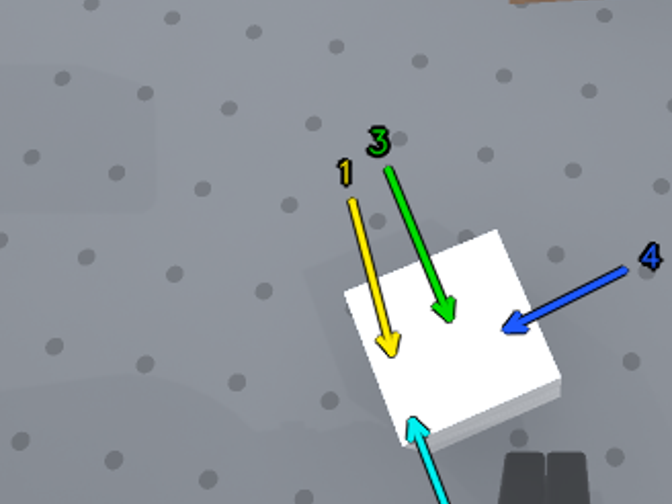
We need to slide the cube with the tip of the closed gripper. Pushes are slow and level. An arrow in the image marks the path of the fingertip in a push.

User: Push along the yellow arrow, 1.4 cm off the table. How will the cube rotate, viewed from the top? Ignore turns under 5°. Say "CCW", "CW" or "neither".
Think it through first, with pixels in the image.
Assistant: The push goes from (352, 200) to (392, 353).
In the image, it goes mostly down.
The center of mass is at (460, 348).
The push's line passes left of the center of mass.
Pushing down, left of the center of mass, turns it counterclockwise.
Answer: CCW
